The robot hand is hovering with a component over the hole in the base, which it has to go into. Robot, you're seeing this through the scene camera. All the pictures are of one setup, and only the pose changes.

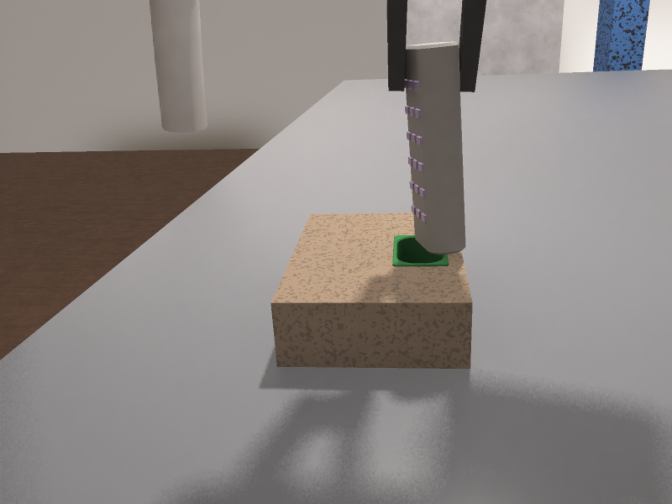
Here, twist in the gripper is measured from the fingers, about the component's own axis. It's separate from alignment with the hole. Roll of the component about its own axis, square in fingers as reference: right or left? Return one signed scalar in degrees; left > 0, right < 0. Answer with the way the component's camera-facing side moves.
-16
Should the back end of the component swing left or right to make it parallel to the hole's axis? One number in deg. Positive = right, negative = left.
3
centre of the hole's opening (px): (419, 248)
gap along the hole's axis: 2.1 mm

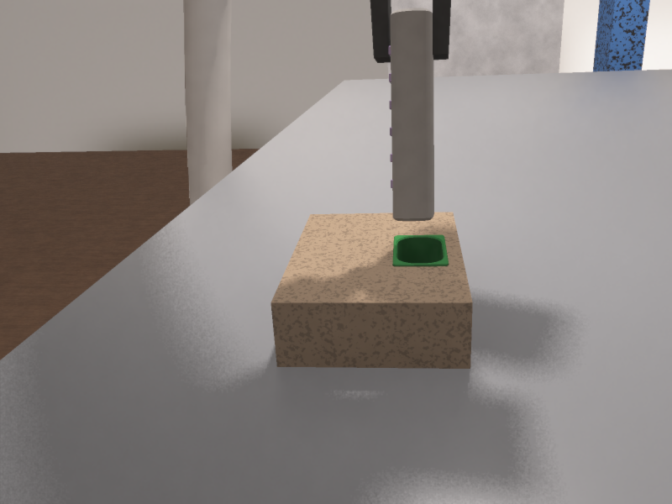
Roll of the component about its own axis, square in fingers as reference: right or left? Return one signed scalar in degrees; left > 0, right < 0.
0
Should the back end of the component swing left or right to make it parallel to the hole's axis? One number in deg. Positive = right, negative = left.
0
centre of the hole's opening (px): (419, 248)
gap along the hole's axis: 15.9 mm

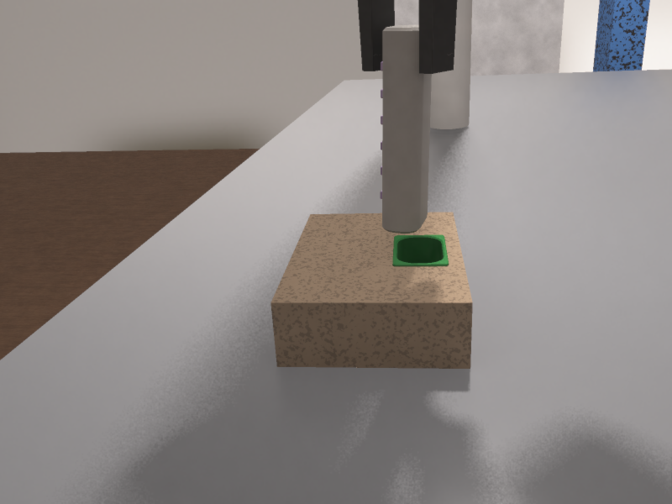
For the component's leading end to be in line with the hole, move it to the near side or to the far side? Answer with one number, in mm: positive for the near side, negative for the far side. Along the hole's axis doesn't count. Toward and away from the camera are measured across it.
11.5
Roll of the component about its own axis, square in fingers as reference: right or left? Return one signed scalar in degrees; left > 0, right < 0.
-26
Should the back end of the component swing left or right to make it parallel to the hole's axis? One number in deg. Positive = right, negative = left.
-2
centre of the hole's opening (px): (419, 248)
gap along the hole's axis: 9.4 mm

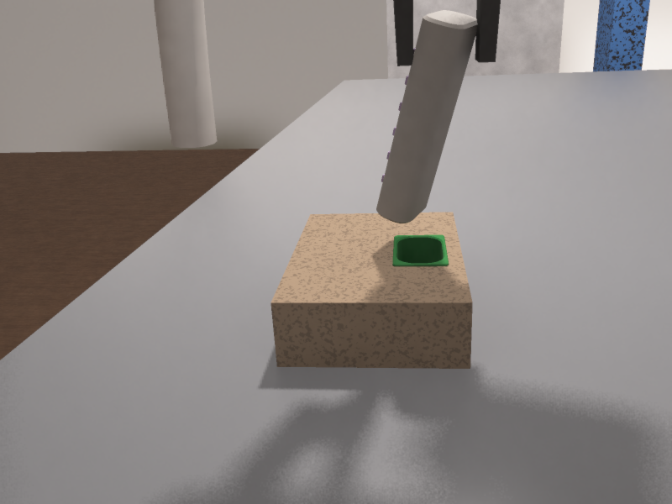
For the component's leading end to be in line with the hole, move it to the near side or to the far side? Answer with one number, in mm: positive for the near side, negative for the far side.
11.8
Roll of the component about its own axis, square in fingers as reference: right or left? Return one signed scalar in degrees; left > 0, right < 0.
23
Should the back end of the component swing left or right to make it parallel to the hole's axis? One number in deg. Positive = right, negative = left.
-14
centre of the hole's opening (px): (419, 248)
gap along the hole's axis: 16.5 mm

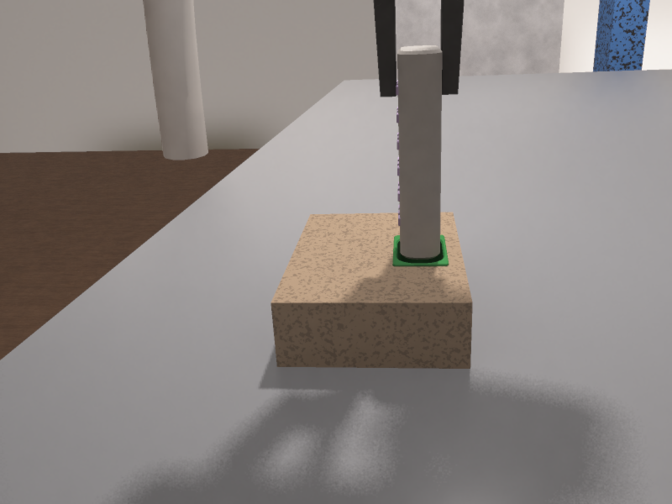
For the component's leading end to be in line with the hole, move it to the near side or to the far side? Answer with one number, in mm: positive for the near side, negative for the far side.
0.0
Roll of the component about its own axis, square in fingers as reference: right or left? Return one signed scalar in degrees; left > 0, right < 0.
0
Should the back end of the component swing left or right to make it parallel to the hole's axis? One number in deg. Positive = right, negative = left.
0
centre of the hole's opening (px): (419, 248)
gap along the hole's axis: 0.6 mm

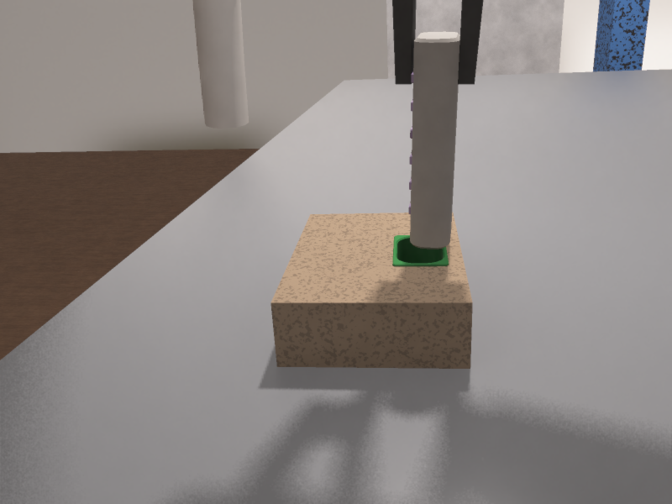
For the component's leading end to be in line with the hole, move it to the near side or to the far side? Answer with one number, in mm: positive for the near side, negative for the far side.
1.4
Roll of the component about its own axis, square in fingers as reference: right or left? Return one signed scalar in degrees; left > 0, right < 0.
0
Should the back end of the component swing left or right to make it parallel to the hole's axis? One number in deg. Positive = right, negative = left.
-2
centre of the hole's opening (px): (419, 248)
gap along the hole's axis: 5.8 mm

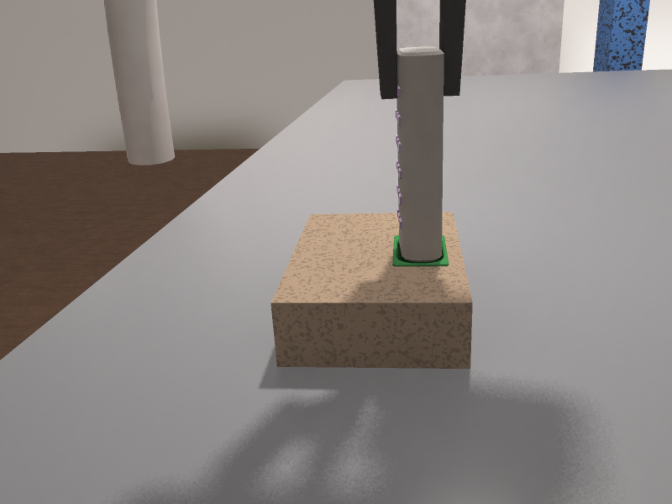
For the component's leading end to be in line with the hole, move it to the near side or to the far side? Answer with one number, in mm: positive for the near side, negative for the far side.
-2.4
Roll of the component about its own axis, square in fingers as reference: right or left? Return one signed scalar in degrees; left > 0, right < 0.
0
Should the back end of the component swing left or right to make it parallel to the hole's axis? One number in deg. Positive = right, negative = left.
0
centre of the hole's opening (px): (419, 248)
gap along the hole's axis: 0.2 mm

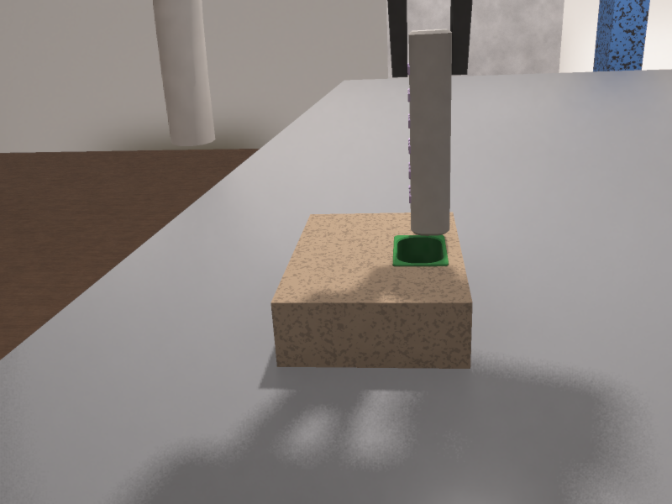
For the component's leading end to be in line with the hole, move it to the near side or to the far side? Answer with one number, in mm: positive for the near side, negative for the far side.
13.0
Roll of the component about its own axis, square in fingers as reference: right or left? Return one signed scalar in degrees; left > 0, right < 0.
0
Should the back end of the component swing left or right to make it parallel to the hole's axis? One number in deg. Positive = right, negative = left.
0
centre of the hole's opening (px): (419, 248)
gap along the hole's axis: 7.1 mm
